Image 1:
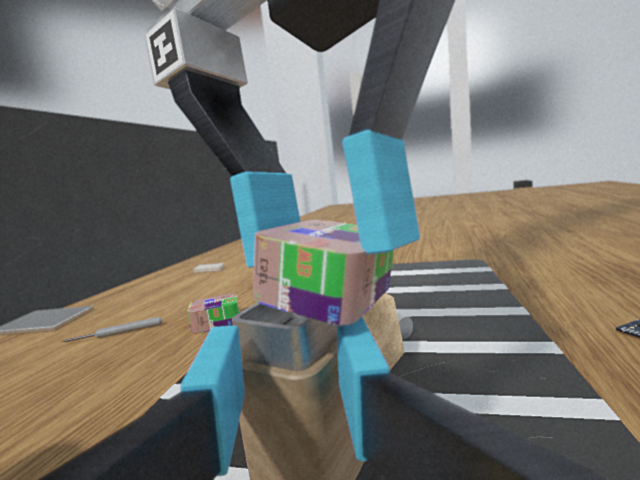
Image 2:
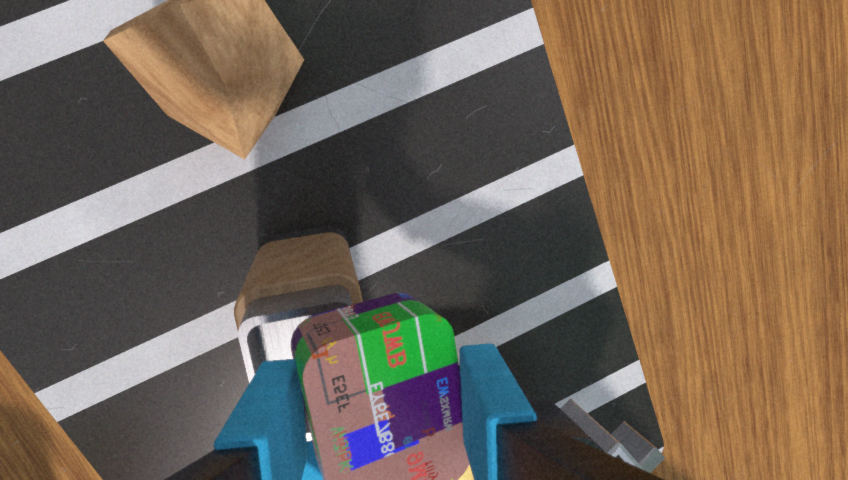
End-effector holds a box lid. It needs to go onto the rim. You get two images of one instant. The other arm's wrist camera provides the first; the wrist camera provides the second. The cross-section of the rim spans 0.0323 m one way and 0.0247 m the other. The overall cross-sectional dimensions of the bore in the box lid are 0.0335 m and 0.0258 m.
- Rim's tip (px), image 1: [293, 303]
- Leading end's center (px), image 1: [325, 291]
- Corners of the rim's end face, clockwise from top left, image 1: [226, 320], [289, 284], [351, 288], [298, 330]
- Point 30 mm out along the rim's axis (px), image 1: [279, 206]
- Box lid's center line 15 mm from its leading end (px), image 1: [330, 240]
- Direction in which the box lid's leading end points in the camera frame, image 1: [-0.08, 0.97, 0.21]
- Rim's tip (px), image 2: [307, 376]
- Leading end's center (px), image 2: [369, 381]
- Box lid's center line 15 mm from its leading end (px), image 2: [391, 414]
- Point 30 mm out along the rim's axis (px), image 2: [305, 467]
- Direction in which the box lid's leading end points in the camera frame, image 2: [-0.38, -0.14, 0.91]
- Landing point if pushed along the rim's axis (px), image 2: [367, 370]
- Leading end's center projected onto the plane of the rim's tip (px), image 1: [327, 309]
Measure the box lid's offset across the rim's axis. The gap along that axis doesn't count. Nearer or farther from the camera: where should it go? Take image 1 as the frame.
farther
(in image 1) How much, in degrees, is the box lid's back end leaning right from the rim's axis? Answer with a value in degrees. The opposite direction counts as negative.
11
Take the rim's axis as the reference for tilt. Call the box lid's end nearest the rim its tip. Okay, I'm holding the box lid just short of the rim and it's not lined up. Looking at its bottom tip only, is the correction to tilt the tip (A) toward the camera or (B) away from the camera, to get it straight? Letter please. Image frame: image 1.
A
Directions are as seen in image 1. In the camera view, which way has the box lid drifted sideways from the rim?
To the right
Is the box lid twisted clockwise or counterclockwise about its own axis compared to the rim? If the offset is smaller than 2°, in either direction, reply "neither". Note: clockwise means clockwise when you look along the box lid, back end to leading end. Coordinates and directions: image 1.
neither
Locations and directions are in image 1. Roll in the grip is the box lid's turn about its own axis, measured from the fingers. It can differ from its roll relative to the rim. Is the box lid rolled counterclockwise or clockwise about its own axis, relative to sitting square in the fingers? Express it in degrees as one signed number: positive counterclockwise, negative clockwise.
7
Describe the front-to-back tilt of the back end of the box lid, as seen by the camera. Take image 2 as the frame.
Leaning toward the camera
